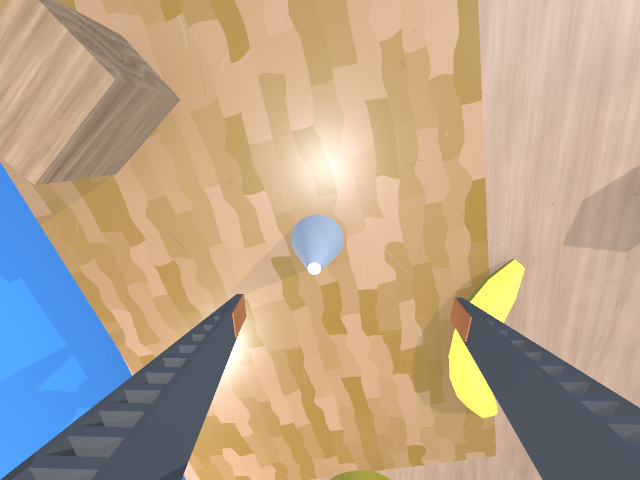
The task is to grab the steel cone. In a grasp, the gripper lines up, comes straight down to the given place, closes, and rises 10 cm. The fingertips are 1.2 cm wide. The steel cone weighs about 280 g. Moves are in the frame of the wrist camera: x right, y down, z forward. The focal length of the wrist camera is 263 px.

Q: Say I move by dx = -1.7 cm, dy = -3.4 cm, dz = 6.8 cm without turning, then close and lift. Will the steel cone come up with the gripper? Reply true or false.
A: false

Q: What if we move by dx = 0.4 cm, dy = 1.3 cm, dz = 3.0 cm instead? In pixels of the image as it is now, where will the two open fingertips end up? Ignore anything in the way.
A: [266, 314] and [432, 317]

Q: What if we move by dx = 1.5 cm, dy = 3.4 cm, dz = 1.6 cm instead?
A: [282, 362] and [466, 366]

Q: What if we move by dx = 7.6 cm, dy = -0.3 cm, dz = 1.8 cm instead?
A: [397, 291] and [579, 294]

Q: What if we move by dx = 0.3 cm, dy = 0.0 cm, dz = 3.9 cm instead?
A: [268, 289] and [424, 291]

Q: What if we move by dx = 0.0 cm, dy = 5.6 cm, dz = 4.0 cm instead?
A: [263, 379] and [418, 383]

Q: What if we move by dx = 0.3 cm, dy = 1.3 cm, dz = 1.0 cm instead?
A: [256, 325] and [446, 329]

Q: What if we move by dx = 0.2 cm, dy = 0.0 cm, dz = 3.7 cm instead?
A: [265, 290] and [423, 292]

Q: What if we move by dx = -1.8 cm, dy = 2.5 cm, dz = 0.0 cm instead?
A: [206, 358] and [412, 363]
